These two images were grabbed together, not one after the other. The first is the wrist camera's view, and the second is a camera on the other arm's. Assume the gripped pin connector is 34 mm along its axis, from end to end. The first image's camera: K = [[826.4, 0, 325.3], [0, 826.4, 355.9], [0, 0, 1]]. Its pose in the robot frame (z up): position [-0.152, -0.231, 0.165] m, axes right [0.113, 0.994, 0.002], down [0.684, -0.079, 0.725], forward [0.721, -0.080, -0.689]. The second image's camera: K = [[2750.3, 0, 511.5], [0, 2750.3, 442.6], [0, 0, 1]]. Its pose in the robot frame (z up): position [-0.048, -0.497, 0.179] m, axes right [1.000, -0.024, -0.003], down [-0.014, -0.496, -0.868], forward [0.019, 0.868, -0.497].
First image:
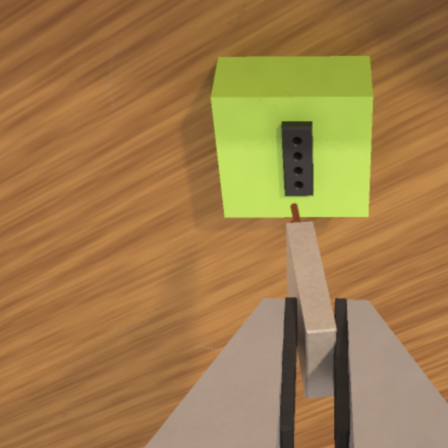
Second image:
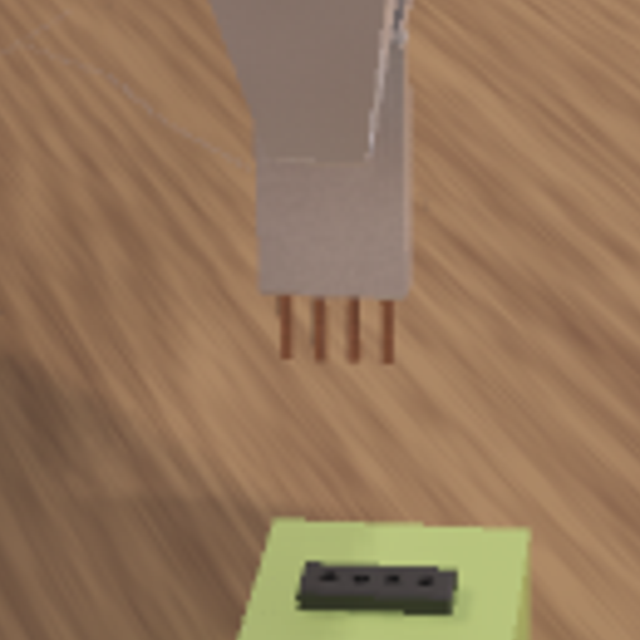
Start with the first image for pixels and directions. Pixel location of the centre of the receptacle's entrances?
(297, 163)
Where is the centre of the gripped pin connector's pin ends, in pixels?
(294, 230)
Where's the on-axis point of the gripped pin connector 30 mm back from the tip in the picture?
(316, 347)
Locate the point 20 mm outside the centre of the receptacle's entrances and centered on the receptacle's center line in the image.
(295, 223)
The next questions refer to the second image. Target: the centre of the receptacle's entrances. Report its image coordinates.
(377, 578)
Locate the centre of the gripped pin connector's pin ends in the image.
(337, 360)
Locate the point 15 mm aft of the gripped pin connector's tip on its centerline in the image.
(334, 220)
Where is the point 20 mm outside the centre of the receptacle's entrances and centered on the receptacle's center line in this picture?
(372, 415)
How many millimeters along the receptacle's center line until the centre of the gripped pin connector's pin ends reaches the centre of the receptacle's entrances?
26.4 mm
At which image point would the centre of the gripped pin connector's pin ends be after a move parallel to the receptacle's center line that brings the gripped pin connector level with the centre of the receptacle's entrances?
(345, 576)
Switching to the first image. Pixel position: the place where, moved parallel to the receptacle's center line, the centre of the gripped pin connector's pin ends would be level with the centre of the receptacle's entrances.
(297, 149)
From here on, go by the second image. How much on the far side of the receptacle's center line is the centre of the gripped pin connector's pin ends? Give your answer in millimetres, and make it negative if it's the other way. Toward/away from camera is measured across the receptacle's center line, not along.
+0.5
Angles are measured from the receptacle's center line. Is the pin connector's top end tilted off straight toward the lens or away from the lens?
Away from the lens, 8 degrees.
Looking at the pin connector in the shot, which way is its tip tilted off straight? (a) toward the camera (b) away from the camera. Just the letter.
a
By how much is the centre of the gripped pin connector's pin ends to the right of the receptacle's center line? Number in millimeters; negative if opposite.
-3.4
